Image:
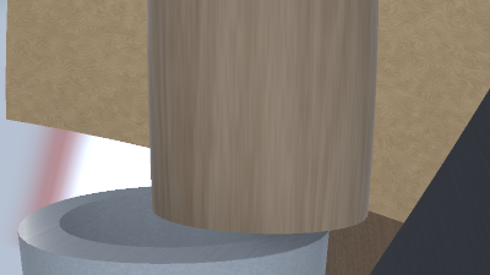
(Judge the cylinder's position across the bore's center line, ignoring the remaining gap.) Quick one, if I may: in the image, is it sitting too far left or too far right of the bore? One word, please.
right
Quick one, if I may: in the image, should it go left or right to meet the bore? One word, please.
left
